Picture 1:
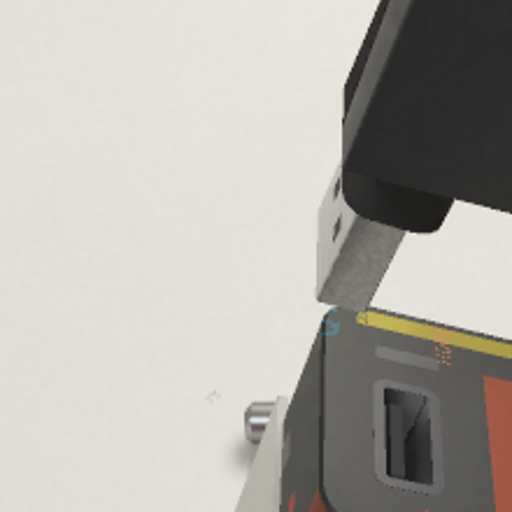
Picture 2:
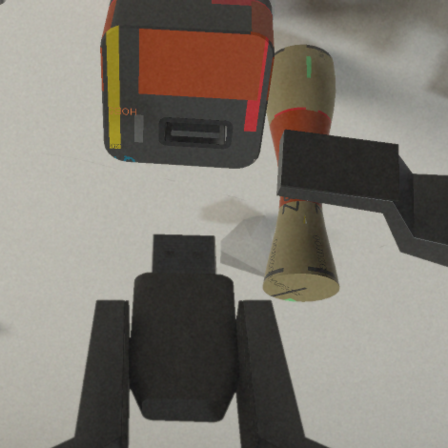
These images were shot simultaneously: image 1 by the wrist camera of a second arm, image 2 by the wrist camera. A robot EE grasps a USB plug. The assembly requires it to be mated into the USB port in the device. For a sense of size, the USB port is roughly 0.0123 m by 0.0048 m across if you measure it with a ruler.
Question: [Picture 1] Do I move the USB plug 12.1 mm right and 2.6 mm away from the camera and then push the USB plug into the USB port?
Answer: No. Tilt the USB plug's tail end 3 degrees left, pivoting on its tip. Then make that move, and slide it straight in.

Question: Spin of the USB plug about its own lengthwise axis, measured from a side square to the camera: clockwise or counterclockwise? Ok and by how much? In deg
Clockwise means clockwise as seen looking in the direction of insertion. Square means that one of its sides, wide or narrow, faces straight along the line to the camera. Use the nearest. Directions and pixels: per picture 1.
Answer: counterclockwise, 16 degrees

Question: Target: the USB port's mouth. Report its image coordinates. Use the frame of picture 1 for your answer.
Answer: (408, 435)

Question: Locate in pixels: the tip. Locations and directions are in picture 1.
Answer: (340, 262)

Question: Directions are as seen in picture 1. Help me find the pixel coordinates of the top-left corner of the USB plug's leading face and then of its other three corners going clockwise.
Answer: (317, 210), (364, 224), (364, 316), (314, 302)

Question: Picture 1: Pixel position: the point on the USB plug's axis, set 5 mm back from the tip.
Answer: (359, 220)

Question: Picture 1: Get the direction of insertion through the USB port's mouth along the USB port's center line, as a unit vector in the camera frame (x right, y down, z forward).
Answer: [-0.36, 0.65, 0.68]

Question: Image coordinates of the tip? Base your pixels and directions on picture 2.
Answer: (183, 242)

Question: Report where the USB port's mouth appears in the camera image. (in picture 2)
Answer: (195, 133)

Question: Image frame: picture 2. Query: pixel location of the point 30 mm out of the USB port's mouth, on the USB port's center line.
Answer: (188, 242)

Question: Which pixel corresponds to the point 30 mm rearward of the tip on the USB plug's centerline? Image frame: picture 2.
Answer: (183, 368)

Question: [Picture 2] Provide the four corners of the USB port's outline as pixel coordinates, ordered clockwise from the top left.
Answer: (164, 121), (227, 125), (225, 144), (164, 140)

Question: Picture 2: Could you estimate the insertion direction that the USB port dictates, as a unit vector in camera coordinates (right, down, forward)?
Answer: [0.08, -0.71, 0.70]

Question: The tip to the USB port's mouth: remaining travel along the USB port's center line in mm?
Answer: 18.3 mm

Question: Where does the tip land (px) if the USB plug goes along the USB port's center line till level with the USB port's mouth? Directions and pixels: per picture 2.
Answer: (187, 179)

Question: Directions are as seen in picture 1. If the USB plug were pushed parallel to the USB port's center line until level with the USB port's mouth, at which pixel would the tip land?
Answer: (286, 403)

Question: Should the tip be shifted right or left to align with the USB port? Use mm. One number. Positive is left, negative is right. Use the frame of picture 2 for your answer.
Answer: -0.9

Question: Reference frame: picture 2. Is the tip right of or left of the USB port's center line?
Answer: left
